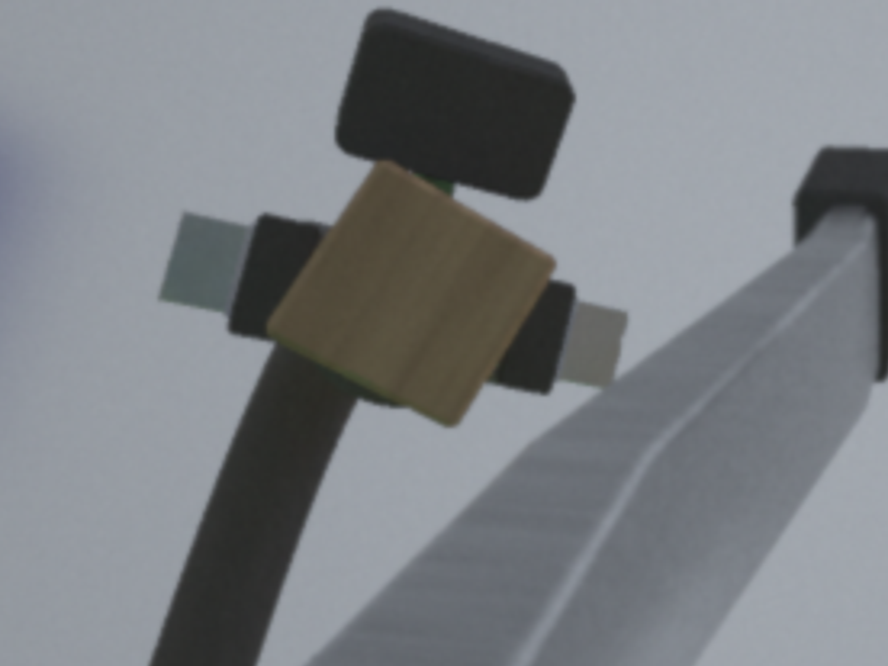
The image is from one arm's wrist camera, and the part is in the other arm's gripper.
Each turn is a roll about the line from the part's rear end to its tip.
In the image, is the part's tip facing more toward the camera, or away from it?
Toward
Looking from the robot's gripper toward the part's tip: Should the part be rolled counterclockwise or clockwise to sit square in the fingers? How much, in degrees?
Clockwise, 17.2 degrees
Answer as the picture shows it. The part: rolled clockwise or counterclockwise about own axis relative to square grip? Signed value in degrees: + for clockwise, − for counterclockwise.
17.2
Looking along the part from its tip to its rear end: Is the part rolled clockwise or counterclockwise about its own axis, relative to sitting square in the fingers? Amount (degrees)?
Clockwise, 17.2 degrees
